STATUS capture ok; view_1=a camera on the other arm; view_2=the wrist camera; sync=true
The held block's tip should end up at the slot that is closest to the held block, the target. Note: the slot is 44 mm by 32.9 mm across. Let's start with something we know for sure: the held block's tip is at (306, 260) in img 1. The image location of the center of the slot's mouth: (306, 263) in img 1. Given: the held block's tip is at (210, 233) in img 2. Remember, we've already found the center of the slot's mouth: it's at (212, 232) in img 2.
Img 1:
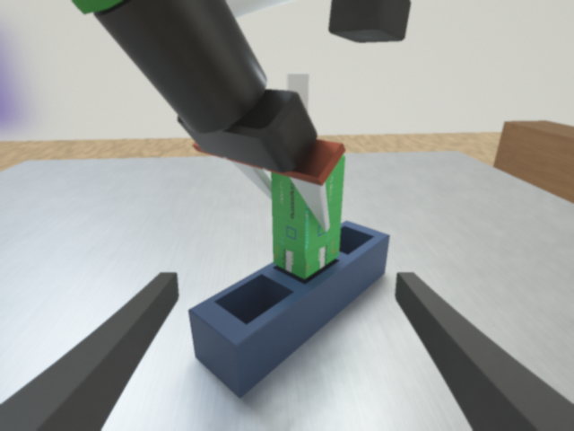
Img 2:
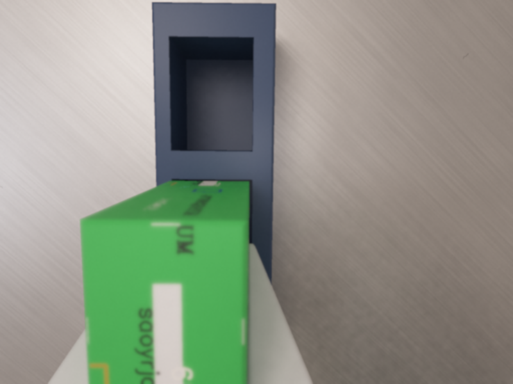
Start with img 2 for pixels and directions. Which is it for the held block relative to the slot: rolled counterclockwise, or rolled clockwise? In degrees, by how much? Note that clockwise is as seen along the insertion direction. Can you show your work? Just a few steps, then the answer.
Across its tip, its midline runs from (173, 232) to (246, 233)
Matched to the slot, that would run from (173, 232) to (246, 233)
So it's rolled about 0°
So: 0°
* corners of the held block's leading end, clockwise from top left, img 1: (274, 264), (308, 244), (337, 257), (304, 279)
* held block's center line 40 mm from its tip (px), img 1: (307, 213)
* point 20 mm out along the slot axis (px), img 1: (307, 241)
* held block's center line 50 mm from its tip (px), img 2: (191, 273)
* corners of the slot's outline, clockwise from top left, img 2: (171, 178), (252, 179), (251, 283), (173, 283)
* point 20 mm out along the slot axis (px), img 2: (206, 244)
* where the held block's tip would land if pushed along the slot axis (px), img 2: (210, 231)
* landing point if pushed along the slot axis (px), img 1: (306, 263)
